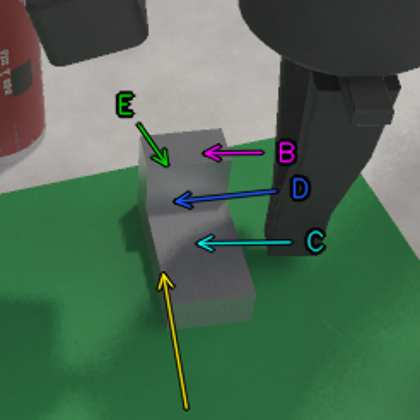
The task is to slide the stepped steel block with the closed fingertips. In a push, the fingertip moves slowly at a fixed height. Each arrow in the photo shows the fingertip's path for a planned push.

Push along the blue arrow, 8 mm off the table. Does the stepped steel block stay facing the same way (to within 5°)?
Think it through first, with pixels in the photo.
The push goes from (276, 191) to (176, 201).
In the photo, it goes mostly left.
The center of mass is at (190, 224). Projected to the push's height, it's at (189, 234).
The push's line passes above the center of mass.
Pushing left, above the center of mass, turns it counterclockwise.
Answer: No.
